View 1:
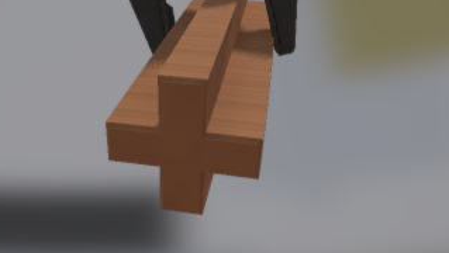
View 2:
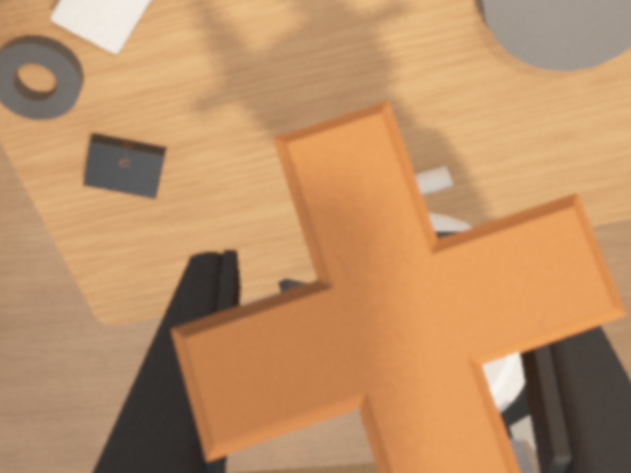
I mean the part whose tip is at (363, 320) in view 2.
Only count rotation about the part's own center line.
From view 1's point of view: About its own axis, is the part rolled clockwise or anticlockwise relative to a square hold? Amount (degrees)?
clockwise, 18°
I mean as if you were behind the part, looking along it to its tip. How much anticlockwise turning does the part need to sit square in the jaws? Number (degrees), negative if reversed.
-18
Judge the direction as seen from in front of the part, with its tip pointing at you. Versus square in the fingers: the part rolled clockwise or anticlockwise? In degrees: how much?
clockwise, 18°
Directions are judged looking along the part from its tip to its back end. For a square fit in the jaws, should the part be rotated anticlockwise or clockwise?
anticlockwise
